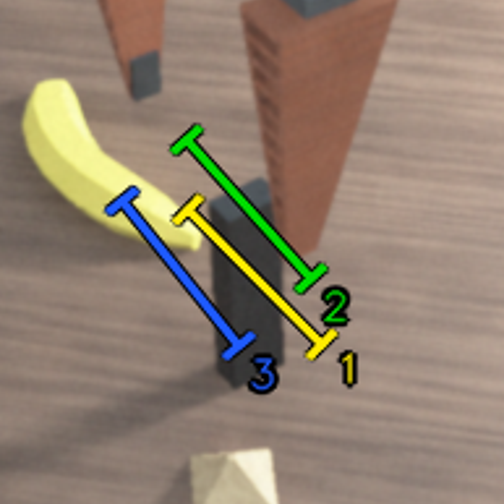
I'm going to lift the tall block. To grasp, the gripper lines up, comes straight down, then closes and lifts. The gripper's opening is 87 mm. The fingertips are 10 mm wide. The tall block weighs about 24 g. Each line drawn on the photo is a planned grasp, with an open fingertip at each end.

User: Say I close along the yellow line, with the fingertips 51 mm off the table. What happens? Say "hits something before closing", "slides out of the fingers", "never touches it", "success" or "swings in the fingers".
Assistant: success
